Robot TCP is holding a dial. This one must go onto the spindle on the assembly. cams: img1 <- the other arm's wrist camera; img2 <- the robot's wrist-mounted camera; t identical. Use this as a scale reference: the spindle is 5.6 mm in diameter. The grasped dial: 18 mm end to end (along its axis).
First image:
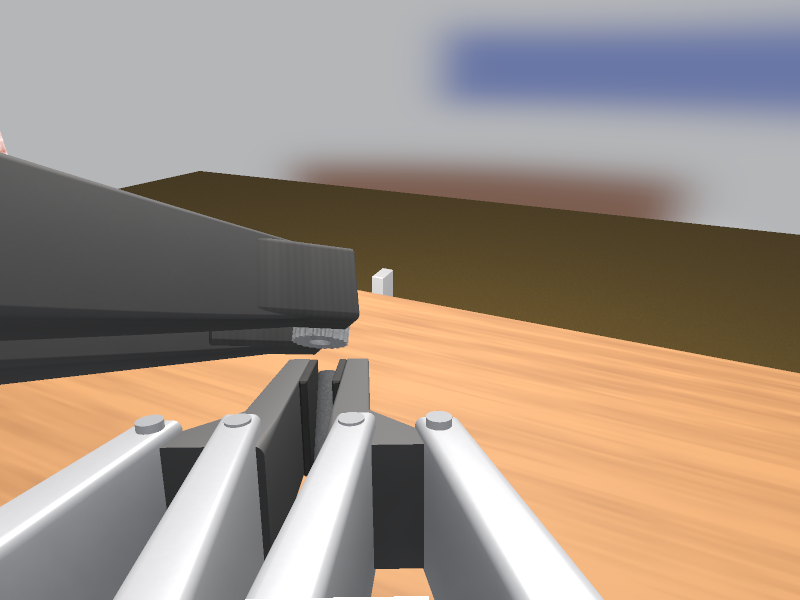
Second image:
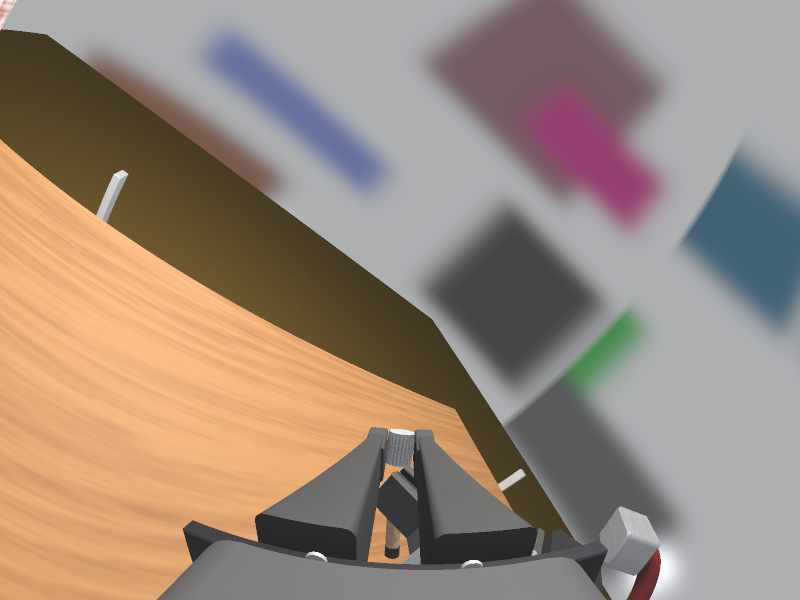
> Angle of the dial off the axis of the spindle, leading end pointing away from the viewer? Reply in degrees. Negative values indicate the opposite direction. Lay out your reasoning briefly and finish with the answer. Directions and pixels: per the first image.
Leading end at (320, 342)
10 mm back along its center line: (323, 306)
If it were straight, that would be at (322, 307)
The difference has a component of 1.1 px toward the viewer
At about 1.39 px/mm, that's 1.1 / 1.39 = 0.8 mm
Its rear end leans asin(0.8 / 10) = 5° that way, so its leading end points away from the viewer
Answer: +5
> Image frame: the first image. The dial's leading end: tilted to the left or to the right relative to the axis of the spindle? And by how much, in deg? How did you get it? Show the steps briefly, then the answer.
Leading end at (320, 342)
10 mm back along its center line: (323, 306)
If it were straight, that would be at (322, 307)
The difference has a component of 1.5 px to the right
At about 3.75 px/mm, that's 1.5 / 3.75 = 0.4 mm
Its rear end leans asin(0.4 / 10) = 2° that way, so its leading end points to the left
Answer: Left, 2 degrees
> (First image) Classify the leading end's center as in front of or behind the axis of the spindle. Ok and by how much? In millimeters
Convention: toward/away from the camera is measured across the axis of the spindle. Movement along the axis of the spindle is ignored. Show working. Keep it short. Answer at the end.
The first image: leading end at (320, 342), spindle at (329, 372)
The second image: leading end at (397, 462), spindle at (396, 473)
Let g be the gap along the axis, d the offset away from the first image's camera, and s the offset to the right in the first image
s ≈ -2.8 mm
In the first image it looks 7.8 mm out along the axis: 0.97 g - 0.25 d = 7.8
In the second image it looks 0.6 mm across the axis (right is positive): -0.95 d + 0.32 s = 0.6
Solving: g = 7.6 mm, d = -1.6 mm
Answer: In front, 1.6 mm
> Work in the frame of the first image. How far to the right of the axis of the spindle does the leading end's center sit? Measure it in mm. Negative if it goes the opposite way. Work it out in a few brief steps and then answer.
Leading end at (320, 342), spindle at (329, 372)
Gap along the axis ≈ 7.6 mm
Pushed straight on, it lands at (318, 370)
Its miss has a component of 11.1 px to the left
Scale that way ≈ 3.91 px/mm
Offset = 11.1 / 3.91 = 2.8 mm
Answer: -2.8
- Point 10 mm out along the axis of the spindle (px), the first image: (331, 336)
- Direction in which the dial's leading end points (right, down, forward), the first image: [-0.04, 0.95, -0.32]
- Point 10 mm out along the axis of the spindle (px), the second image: (397, 457)
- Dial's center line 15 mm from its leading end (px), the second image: (401, 437)
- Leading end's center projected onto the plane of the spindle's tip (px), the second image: (397, 475)
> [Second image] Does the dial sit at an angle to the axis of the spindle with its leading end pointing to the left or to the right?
Left
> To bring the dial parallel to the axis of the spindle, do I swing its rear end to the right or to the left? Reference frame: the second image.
Left
